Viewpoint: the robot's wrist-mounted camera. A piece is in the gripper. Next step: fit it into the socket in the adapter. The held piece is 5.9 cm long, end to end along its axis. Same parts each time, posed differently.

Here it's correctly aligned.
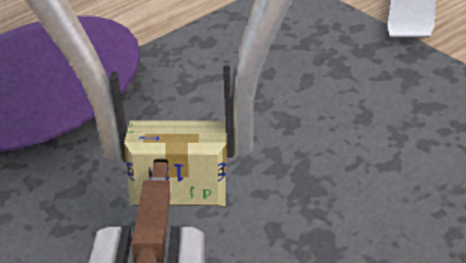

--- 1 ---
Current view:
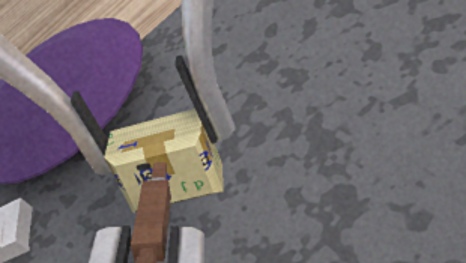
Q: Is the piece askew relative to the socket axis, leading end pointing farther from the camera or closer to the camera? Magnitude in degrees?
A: farther, 4°
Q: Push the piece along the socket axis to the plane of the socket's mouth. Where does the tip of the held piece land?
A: [160, 164]

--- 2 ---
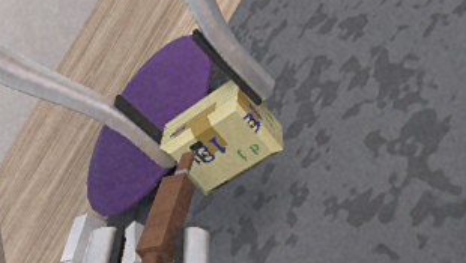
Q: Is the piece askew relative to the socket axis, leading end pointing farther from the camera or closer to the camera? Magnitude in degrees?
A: closer, 6°
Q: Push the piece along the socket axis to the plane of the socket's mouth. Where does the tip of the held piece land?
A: [191, 139]

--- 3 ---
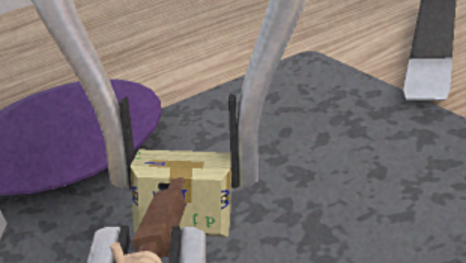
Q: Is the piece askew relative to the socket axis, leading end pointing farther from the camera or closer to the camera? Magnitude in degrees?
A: closer, 1°
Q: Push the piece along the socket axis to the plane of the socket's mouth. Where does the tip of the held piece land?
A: [178, 180]

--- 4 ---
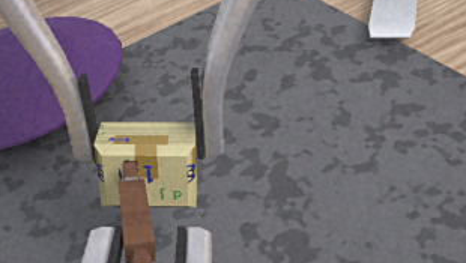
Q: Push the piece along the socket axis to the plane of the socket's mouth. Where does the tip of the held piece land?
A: [129, 160]

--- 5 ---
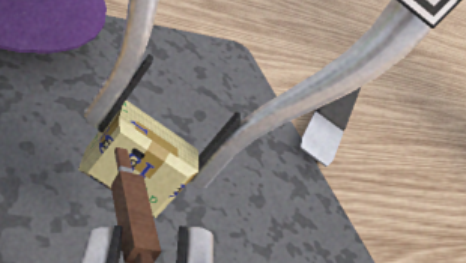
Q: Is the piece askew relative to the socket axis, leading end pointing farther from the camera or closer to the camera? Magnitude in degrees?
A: closer, 9°
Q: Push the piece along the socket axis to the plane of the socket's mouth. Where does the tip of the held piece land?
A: [124, 136]

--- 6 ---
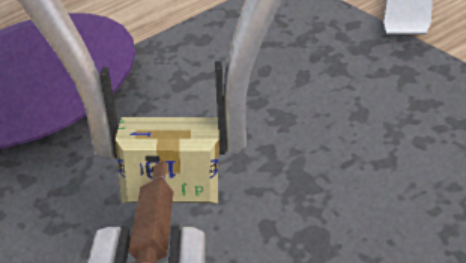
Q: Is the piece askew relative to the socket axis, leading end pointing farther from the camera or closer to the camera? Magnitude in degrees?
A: 0°
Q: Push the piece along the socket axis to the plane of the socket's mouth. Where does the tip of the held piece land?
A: [160, 164]

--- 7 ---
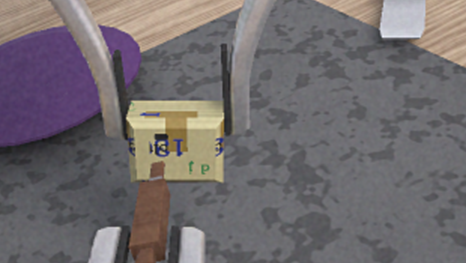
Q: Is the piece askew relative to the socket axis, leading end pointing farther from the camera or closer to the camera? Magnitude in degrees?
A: closer, 3°
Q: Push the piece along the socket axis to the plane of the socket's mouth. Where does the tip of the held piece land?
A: [161, 146]
